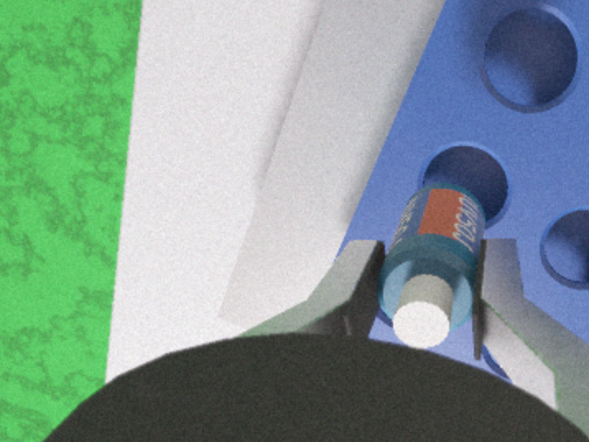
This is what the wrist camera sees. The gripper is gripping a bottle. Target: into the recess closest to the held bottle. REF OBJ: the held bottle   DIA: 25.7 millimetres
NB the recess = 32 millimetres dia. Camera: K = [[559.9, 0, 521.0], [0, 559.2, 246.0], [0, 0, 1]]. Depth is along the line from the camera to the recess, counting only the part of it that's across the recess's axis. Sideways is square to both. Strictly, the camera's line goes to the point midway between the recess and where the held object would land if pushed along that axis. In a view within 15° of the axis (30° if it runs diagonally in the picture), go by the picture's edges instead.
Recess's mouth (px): (465, 188)
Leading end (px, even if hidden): (445, 218)
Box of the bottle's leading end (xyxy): [411, 186, 478, 247]
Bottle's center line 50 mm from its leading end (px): (425, 304)
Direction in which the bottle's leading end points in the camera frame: [-0.03, -0.46, 0.89]
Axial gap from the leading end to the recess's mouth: 32.0 mm
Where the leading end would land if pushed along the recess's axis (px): (458, 187)
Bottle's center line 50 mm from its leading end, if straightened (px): (412, 294)
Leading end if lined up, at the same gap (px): (452, 220)

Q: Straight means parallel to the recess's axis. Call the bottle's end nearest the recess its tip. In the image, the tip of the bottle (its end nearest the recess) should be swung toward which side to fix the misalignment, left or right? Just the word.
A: right

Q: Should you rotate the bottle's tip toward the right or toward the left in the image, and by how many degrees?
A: Toward the right, 4°

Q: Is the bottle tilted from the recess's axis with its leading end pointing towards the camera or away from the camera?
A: Towards
